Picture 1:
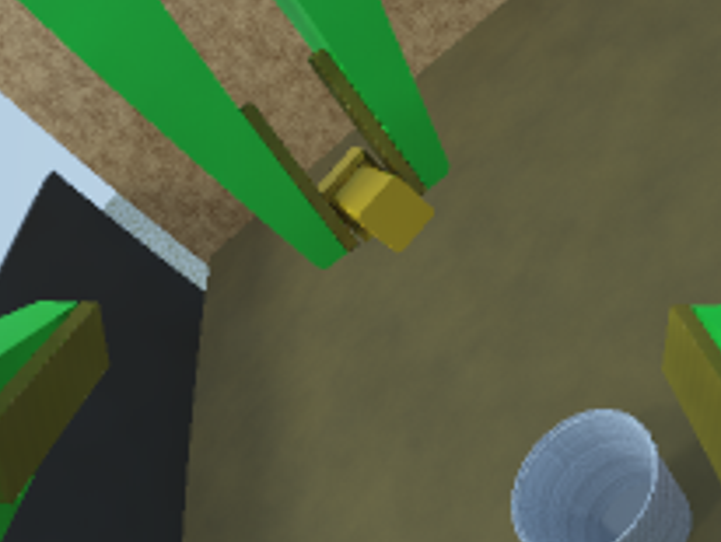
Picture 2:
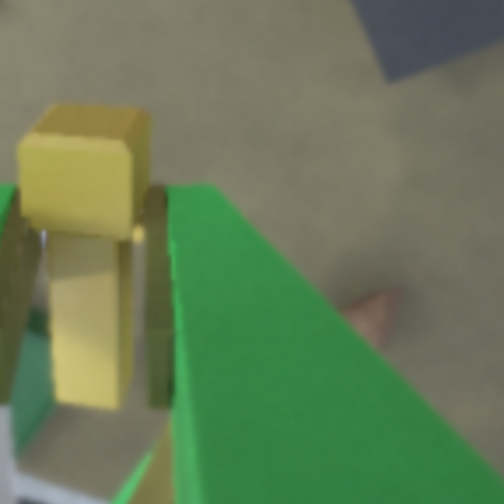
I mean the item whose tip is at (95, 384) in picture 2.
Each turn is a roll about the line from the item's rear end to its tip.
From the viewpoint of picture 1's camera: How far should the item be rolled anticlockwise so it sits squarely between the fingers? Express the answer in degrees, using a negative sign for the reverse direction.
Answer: -10.9
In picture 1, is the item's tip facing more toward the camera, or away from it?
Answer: Toward
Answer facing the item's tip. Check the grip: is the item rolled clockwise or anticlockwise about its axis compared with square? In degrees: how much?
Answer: Anticlockwise, 10.9°
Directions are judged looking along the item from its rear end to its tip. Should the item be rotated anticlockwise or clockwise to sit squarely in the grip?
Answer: Anticlockwise
